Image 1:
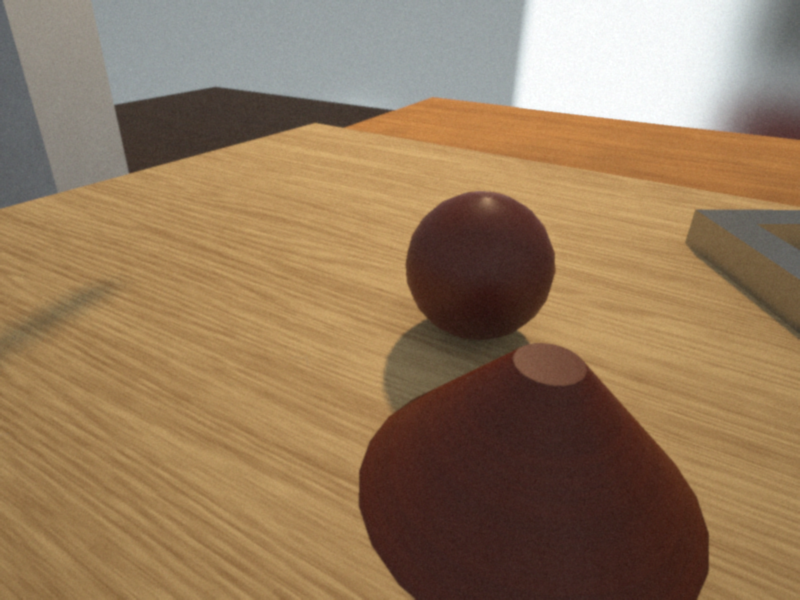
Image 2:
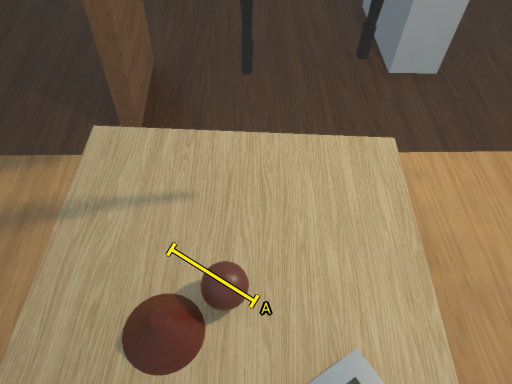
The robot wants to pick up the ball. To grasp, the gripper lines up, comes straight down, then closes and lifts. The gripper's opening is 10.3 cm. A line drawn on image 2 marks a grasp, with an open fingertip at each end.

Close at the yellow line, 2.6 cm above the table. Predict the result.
It's held firmly, and lifts cleanly.
